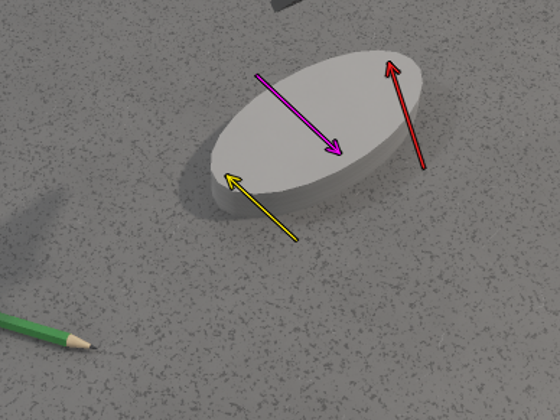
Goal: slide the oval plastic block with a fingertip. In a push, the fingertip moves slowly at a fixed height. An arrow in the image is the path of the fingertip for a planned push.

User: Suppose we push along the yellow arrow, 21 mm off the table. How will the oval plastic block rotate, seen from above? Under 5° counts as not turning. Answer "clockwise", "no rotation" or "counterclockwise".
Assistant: clockwise
